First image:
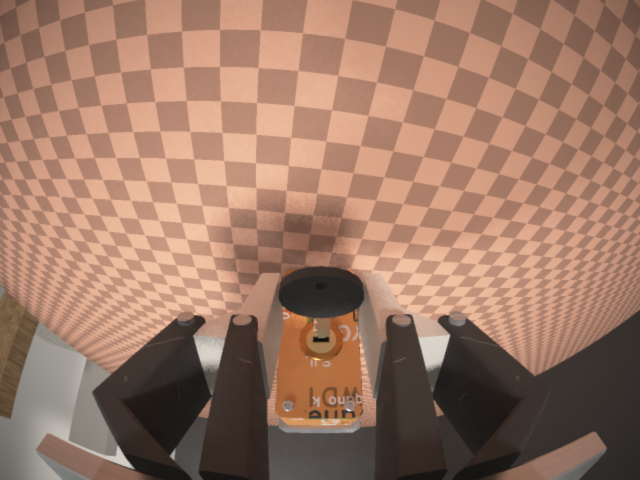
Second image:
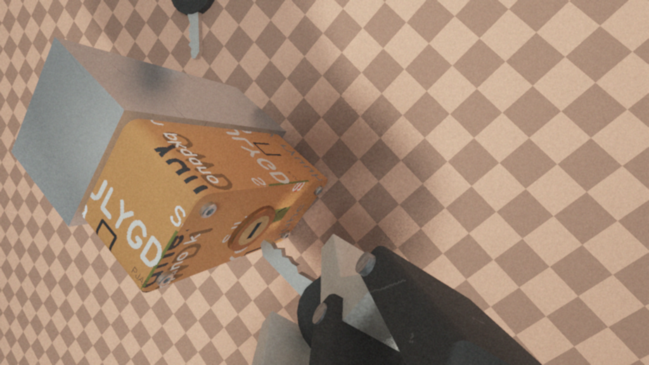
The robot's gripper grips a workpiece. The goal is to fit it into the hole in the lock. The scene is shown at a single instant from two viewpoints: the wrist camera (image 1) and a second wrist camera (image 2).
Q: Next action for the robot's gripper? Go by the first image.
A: It's lined up and straight, so push it straight in.
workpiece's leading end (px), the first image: [321, 335]
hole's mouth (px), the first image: [321, 339]
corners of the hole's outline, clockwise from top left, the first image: [312, 336], [329, 336], [329, 342], [312, 342]
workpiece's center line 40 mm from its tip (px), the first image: [321, 286]
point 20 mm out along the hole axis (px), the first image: [321, 320]
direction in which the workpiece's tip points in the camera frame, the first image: [0.00, 0.65, 0.76]
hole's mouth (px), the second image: [254, 230]
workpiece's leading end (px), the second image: [264, 241]
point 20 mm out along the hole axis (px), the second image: [295, 273]
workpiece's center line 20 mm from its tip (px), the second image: [306, 284]
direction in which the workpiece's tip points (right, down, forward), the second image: [-0.71, -0.64, 0.28]
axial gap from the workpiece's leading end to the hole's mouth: 5 mm
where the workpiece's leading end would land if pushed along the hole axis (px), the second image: [253, 230]
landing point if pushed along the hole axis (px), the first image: [321, 339]

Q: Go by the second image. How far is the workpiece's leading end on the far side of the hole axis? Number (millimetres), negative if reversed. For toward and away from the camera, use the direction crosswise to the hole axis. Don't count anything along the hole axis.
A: 0
